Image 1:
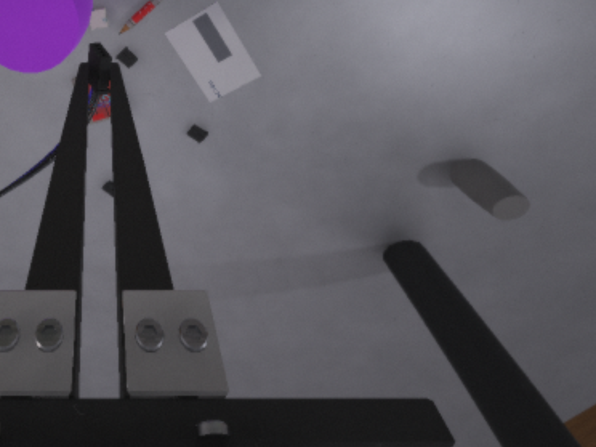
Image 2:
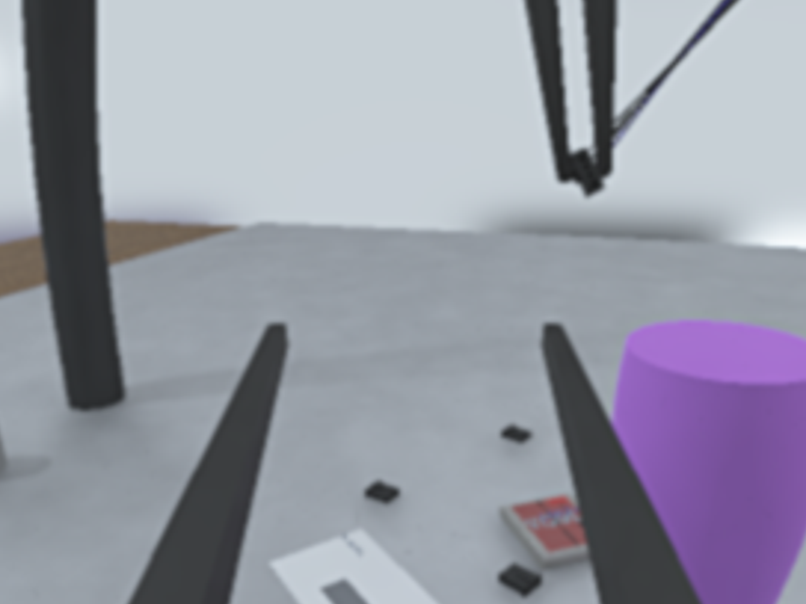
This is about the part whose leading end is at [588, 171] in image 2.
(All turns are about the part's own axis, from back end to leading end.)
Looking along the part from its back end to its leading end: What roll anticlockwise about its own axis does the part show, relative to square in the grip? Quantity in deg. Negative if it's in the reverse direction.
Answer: -21
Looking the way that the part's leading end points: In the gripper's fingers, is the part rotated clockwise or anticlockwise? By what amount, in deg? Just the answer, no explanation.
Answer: 21 deg clockwise
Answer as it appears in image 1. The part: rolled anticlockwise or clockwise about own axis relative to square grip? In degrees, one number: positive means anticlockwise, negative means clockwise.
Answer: 21
